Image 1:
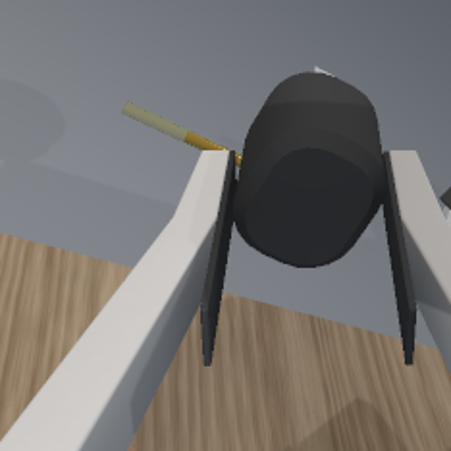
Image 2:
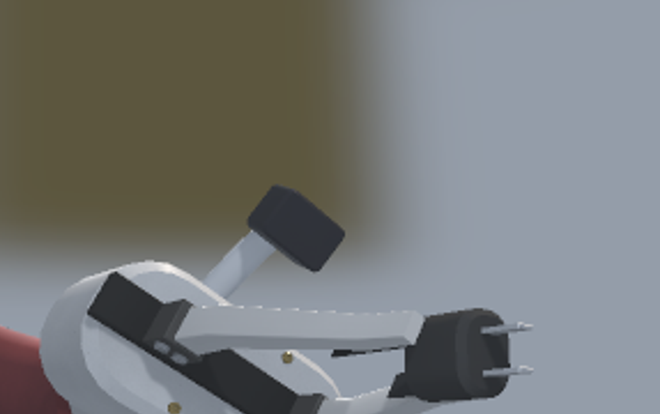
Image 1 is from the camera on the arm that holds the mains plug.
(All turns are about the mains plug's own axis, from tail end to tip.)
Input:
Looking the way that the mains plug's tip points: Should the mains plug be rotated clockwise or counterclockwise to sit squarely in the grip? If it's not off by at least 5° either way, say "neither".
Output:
counterclockwise
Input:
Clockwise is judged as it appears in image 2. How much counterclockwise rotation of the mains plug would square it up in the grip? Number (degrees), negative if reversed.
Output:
-29
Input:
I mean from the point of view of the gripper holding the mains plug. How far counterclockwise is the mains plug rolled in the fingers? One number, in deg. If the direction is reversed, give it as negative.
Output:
-29
